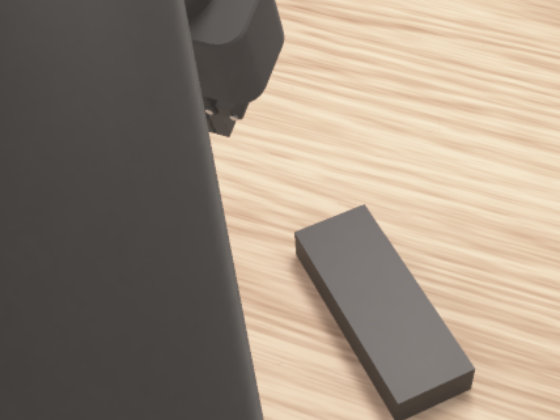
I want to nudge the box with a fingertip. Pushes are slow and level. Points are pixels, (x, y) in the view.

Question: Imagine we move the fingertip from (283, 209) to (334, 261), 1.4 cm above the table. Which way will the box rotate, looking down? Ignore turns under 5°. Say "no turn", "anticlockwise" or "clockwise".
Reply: no turn
